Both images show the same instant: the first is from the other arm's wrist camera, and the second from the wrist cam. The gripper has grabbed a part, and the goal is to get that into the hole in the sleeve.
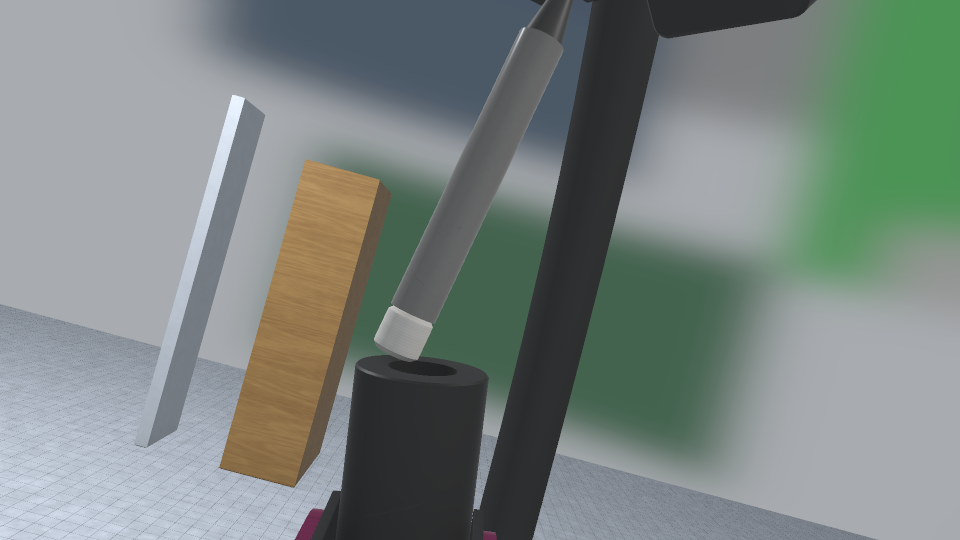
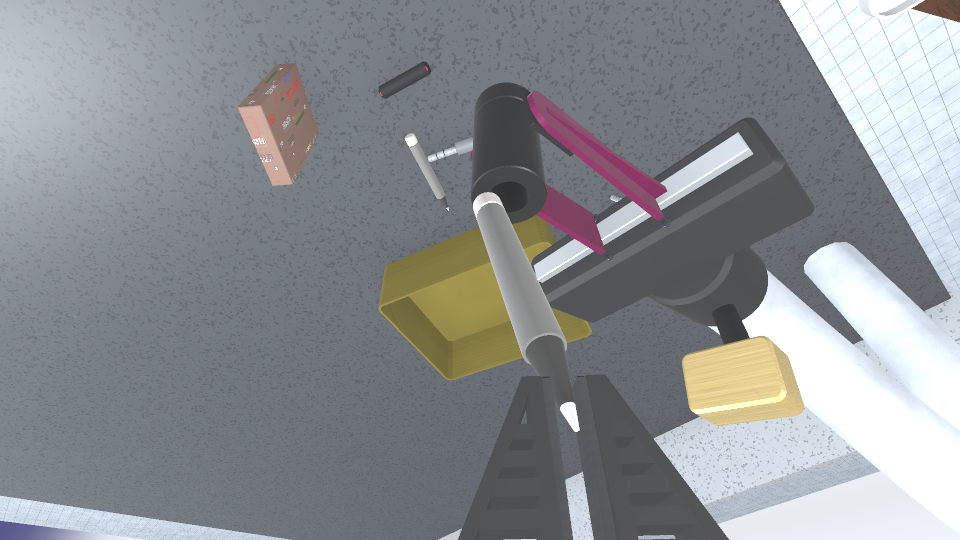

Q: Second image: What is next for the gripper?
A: Tilt the part's tail end 11° left and 15° away from the camera, pivoting on its leading end. Move the part 7.7 mm right and 1.6 mm toward the camera. Then push it straight in.
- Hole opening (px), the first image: [422, 368]
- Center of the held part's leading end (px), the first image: [393, 353]
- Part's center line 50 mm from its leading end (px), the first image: [497, 133]
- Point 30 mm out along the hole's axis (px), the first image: [440, 217]
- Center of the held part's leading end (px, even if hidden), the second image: [486, 204]
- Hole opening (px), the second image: [508, 197]
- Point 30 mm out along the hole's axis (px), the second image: [511, 263]
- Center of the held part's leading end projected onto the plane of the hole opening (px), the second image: [486, 201]
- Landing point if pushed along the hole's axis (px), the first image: [393, 360]
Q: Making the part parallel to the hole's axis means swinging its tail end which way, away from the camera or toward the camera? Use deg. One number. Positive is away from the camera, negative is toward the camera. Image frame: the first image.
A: -1
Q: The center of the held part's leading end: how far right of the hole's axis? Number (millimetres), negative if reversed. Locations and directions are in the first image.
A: -6.1
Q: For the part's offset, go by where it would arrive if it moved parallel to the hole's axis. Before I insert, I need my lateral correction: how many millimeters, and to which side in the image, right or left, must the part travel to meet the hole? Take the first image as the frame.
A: 6.1 mm, right
